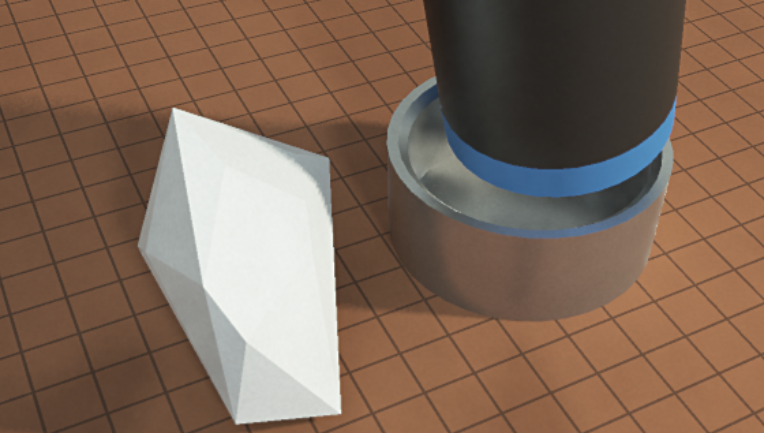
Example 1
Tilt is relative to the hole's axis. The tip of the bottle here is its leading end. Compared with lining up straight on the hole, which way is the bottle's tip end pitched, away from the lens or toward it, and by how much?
Away from the lens, 7°
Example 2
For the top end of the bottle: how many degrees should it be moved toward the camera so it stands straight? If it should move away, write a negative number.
-7°
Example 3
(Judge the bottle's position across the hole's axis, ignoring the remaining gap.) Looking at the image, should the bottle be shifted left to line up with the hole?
Yes
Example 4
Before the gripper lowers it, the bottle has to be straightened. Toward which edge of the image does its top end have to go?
Right
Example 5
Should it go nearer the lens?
Yes
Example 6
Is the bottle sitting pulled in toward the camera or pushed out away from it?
Pushed out away from the camera, 3 mm.
